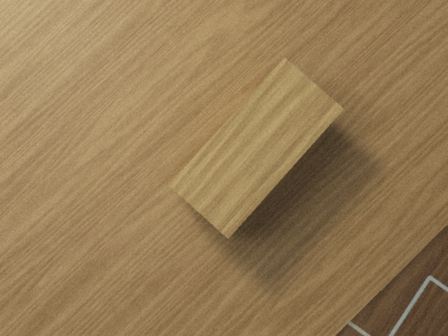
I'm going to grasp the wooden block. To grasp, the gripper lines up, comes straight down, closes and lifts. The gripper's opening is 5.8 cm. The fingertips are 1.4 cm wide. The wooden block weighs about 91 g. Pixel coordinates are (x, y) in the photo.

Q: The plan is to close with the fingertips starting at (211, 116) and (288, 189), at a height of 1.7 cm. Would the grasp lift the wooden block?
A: Yes.
